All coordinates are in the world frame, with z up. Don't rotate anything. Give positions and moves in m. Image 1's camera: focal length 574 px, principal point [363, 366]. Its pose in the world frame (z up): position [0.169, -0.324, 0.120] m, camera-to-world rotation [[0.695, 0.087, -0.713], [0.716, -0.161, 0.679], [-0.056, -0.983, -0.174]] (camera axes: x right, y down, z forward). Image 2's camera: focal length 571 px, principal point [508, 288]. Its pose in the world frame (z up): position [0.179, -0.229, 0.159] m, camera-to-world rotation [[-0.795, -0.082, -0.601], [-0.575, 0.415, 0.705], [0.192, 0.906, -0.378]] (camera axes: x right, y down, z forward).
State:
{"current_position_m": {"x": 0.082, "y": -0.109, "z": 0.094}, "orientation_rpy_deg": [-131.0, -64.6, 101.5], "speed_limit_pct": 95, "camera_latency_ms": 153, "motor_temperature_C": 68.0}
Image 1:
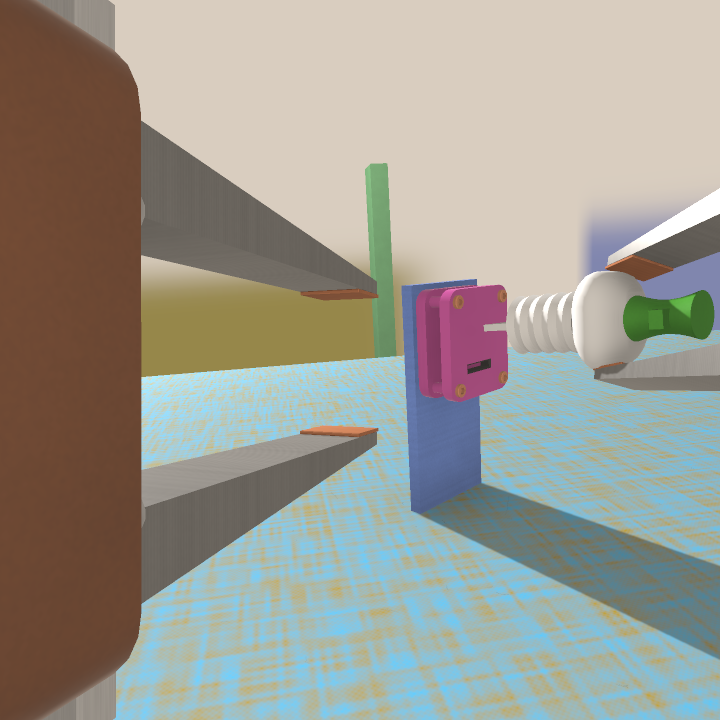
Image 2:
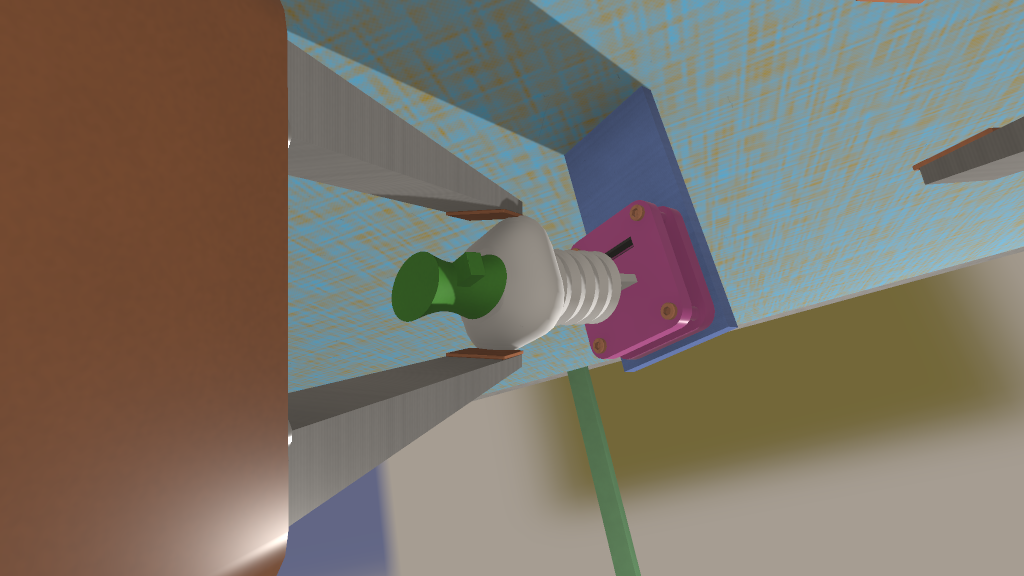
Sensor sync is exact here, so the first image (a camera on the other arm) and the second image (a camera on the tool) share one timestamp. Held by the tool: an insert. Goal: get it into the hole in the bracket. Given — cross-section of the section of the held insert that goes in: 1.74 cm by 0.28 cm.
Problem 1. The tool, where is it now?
{"x": 0.082, "y": -0.109, "z": 0.094}
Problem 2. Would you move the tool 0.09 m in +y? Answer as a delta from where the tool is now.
{"x": 0.000, "y": 0.090, "z": 0.000}
